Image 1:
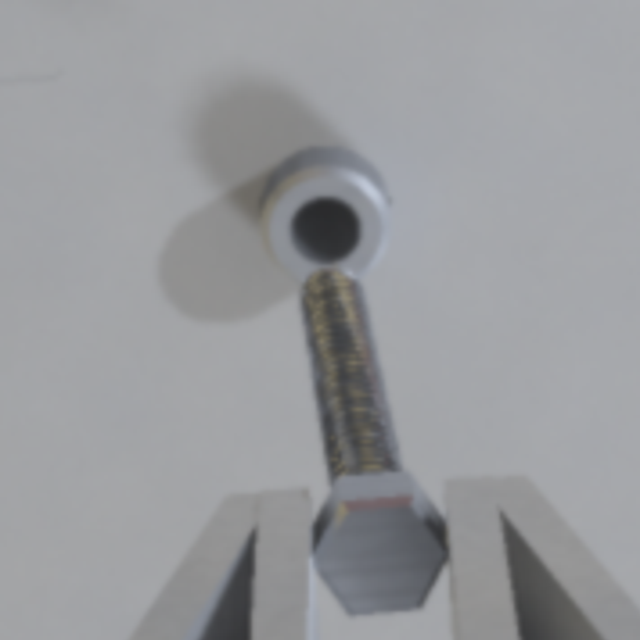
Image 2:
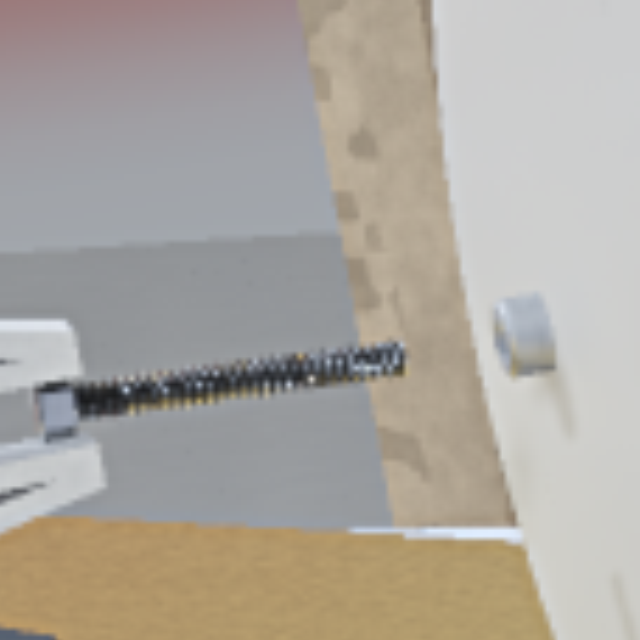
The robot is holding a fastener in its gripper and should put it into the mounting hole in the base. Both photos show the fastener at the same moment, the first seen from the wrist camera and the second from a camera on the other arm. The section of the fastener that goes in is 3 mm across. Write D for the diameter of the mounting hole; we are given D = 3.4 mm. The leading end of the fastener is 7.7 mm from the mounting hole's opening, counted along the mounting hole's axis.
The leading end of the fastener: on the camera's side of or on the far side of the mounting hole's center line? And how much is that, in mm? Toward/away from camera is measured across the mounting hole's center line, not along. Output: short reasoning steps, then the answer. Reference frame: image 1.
Image 1: tip at [331, 295], mounting hole at [325, 230]
Image 2: tip at [403, 357], mounting hole at [501, 340]
Let g be the gap along the axis, d the offset away from image 1's camera, and s the offset to the right in image 1
s ≈ 0.2 mm
In image 1 it looks 2.9 mm out along the axis: 0.33 g + 0.94 d = 2.9
In image 2 it looks 7.4 mm out along the axis: 0.98 g - 0.21 d - 0.04 s = 7.4
Solving: g = 7.6 mm, d = 0.4 mm
=> Far side, 0.4 mm

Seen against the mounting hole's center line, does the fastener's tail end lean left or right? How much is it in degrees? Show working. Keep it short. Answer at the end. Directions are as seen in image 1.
Tip at [331, 295]
20 mm back along its center line: [367, 479]
If it were straight, that would be at [335, 475]
The difference has a component of 31.2 px right
At about 25.67 px/mm, that's 31.2 / 25.67 = 1.2 mm
Its tail end leans asin(1.2 / 20) = 3° that way, so its tip points left
=> Right, 3°

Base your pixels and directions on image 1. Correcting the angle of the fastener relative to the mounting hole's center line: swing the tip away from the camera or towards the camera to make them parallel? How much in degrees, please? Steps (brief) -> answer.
Tip at [331, 295]
20 mm back along its center line: [367, 479]
If it were straight, that would be at [335, 475]
The difference has a component of 5.6 px away from the camera
At about 23.8 px/mm, that's 5.6 / 23.8 = 0.2 mm
Its tail end leans asin(0.2 / 20) = 1° that way, so its tip points towards the camera
=> Away, 1°
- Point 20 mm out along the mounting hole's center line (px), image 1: [328, 391]
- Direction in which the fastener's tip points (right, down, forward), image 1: [-0.11, -0.23, 0.97]
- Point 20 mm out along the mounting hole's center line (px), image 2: [240, 391]
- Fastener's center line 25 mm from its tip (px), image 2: [65, 404]
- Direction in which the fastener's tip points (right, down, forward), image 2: [0.92, -0.16, 0.36]
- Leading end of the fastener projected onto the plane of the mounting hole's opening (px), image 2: [501, 338]
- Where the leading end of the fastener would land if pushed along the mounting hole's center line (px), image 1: [330, 238]
